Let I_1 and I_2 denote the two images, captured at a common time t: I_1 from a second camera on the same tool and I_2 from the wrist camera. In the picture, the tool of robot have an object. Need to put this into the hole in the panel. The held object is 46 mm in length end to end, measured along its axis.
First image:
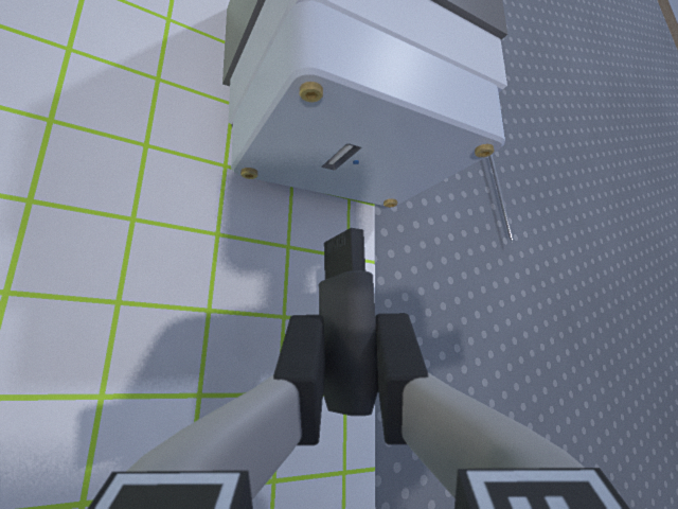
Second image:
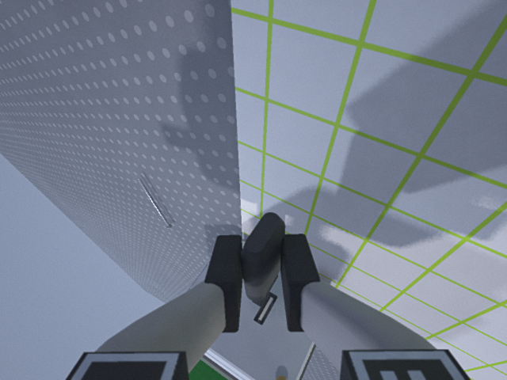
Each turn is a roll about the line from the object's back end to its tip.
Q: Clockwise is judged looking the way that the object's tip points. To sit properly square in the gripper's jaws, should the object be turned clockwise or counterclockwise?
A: counterclockwise
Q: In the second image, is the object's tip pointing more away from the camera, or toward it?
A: away
